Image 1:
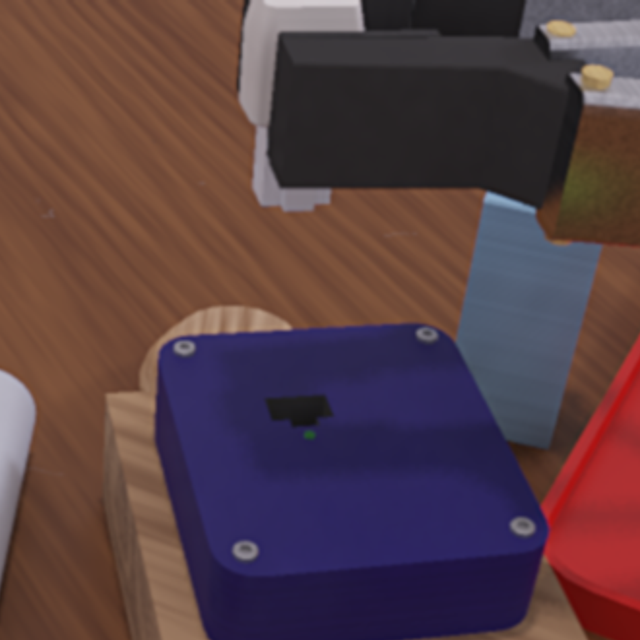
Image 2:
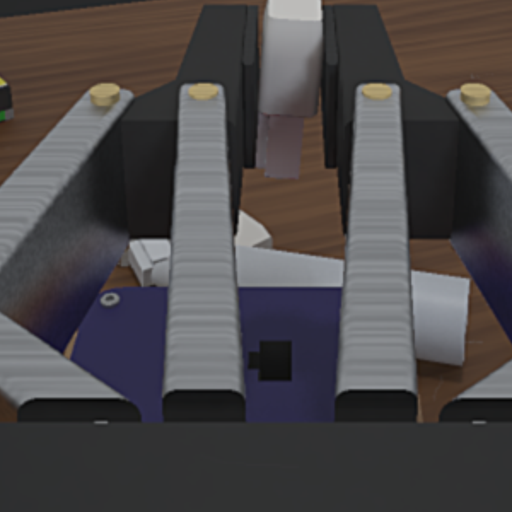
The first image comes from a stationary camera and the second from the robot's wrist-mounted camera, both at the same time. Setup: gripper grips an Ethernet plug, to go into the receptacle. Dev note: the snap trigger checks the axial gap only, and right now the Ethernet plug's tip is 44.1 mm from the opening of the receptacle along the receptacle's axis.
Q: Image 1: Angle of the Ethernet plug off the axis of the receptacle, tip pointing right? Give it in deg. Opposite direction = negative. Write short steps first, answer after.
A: Tip at (290, 196)
30 mm back along its center line: (305, 22)
If it were straight, that would be at (309, 28)
The difference has a component of 5.3 px left
At about 6.42 px/mm, that's 5.3 / 6.42 = 0.8 mm
Its top leans asin(0.8 / 30) = 2° that way, so its tip points right
So: 2
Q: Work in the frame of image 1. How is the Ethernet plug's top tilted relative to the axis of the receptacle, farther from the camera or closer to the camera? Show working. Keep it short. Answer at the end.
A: Tip at (290, 196)
30 mm back along its center line: (305, 22)
If it were straight, that would be at (309, 28)
The difference has a component of 5.7 px farther from the camera
At about 2.71 px/mm, that's 5.7 / 2.71 = 2.1 mm
Its top leans asin(2.1 / 30) = 4° that way, so its tip points closer to the camera
So: farther
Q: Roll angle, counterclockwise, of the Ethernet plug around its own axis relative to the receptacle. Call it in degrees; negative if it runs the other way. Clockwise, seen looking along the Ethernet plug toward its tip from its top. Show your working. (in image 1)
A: Across its tip, its midline runs from (257, 198) to (324, 195)
Matched to the receptacle, that would run from (257, 198) to (324, 195)
So it's rolled about 0°
So: 0
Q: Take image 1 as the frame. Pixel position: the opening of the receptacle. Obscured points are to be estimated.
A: (299, 407)
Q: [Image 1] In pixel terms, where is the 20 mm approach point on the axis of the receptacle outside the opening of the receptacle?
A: (310, 318)
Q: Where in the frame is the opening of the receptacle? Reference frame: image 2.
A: (275, 360)
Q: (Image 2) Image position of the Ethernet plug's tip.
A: (281, 163)
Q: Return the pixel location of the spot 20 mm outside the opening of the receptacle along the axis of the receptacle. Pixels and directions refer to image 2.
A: (274, 281)
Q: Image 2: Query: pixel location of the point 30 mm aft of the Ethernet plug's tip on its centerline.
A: (293, 25)
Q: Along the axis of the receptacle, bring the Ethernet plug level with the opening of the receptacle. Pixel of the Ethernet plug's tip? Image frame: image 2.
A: (282, 341)
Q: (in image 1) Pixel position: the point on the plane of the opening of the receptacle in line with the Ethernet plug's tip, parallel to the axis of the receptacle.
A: (267, 404)
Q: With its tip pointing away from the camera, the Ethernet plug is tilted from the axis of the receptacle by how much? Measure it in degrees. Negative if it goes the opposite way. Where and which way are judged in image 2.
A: 0
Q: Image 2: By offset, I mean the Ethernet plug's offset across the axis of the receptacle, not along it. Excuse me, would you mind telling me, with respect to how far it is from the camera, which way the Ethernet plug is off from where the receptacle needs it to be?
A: Too far from the camera
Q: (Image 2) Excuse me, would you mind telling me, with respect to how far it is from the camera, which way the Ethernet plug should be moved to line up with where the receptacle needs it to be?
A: Nearer the camera
